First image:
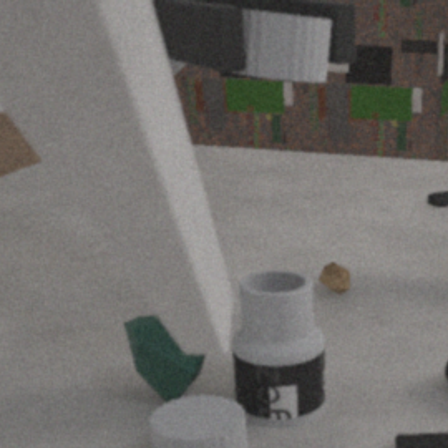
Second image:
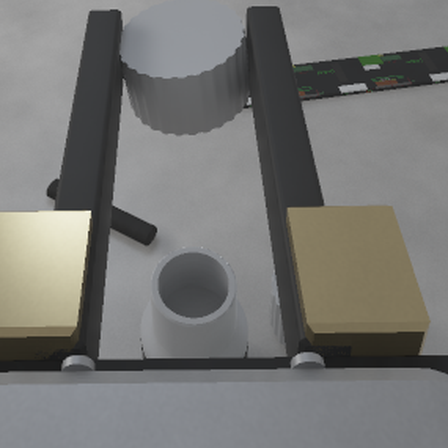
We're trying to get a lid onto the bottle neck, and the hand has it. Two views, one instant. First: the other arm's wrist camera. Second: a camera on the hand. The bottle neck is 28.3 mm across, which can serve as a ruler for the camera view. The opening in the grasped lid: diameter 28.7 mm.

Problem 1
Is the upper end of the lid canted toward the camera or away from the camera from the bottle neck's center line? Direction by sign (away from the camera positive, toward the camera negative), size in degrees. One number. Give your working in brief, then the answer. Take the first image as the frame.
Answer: If it were straight, the lid would be seen about 83° from end-on
It's seen about 87° from end-on
Its upper end leans 87 - 83 = 4° away from the camera, so its lower end points toward the camera
So: 4
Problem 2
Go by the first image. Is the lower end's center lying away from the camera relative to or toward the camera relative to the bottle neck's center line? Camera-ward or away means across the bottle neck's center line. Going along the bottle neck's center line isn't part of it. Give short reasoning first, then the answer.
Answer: The first image: lower end at [276, 75], bottle neck at [275, 281]
The second image: lower end at [190, 90], bottle neck at [193, 283]
Let g be the gap along the axis, d the offset away from the first image's camera, and s the offset to the right in the first image
s ≈ 3.2 mm
In the first image it looks 69.5 mm out along the axis: 0.94 g + 0.34 d = 69.5
In the second image it looks 48.4 mm out along the axis: 0.56 g - 0.72 d + 0.41 s = 48.4
Solving: g = 76.2 mm, d = -6.2 mm
So: toward
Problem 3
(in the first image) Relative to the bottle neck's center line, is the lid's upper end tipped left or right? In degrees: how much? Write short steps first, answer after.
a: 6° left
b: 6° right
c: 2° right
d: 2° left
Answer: Lower end at [276, 75]
10 mm back along its center line: [278, 44]
If it were straight, that would be at [275, 44]
The difference has a component of 3.2 px right
At about 3.0 px/mm, that's 3.2 / 3.0 = 1.1 mm
Its upper end leans asin(1.1 / 10) = 6° that way, so its lower end points left
So: b
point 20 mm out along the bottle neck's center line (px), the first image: [273, 231]
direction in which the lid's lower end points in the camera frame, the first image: [-0.11, 0.91, 0.39]
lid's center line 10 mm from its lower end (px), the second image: [185, 62]
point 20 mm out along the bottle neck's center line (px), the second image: [192, 243]
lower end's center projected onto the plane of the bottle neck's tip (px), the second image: [193, 264]
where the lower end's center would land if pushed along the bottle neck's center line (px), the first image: [284, 287]
